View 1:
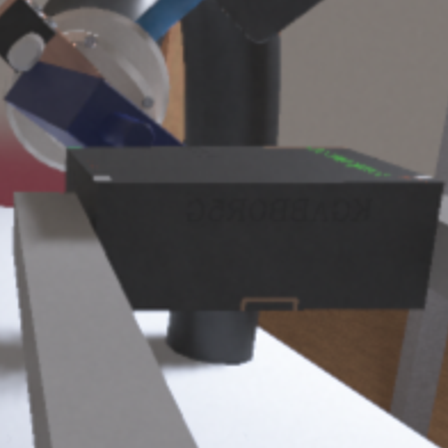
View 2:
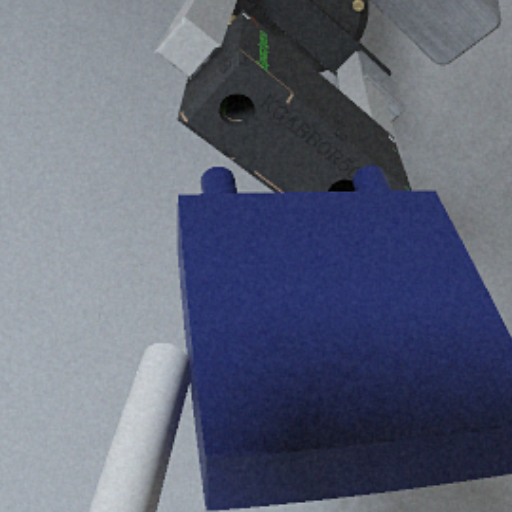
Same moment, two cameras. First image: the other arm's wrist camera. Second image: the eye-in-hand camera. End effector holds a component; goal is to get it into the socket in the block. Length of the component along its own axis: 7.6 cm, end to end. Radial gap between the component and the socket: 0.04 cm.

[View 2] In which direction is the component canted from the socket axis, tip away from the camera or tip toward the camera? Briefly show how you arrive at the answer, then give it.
Tip at (294, 178)
50 mm back along its center line: (344, 344)
If it were straight, that would be at (306, 325)
The difference has a component of 24.7 px away from the camera
At about 4.47 px/mm, that's 24.7 / 4.47 = 5.5 mm
Its back end leans asin(5.5 / 50) = 6° that way, so its tip points toward the camera
So: toward

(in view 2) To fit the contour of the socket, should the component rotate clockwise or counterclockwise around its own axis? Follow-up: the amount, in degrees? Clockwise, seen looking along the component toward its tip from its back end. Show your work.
Across its tip, its midline runs from (200, 179) to (383, 177)
Matched to the socket, that would run from (222, 130) to (357, 220)
So it's rolled about 37° counterclockwise
So: clockwise, 37°

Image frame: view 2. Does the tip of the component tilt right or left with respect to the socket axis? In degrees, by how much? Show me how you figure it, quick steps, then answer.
Tip at (294, 178)
50 mm back along its center line: (344, 344)
If it were straight, that would be at (306, 325)
The difference has a component of 37.0 px right
At about 5.94 px/mm, that's 37.0 / 5.94 = 6.2 mm
Its back end leans asin(6.2 / 50) = 7° that way, so its tip points left
So: left, 7°

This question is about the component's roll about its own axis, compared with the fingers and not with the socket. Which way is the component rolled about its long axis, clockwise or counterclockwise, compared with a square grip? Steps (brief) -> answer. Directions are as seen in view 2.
Across its tip, its midline runs from (200, 179) to (383, 177)
Square in the fingers, that would run from (201, 192) to (384, 165)
So it's rolled about 10° clockwise
So: clockwise

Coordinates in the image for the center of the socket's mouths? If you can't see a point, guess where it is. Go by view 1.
(211, 195)

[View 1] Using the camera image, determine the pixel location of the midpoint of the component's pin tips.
(194, 182)

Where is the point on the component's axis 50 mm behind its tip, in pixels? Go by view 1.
(111, 142)

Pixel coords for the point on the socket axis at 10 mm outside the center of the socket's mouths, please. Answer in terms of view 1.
(196, 185)

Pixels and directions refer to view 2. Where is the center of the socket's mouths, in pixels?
(292, 153)

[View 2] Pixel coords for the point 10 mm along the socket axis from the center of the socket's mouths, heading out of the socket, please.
(293, 173)

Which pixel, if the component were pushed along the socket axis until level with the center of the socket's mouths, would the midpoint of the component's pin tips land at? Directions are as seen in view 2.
(292, 152)

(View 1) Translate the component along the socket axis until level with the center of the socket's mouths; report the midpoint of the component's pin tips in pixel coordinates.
(212, 195)
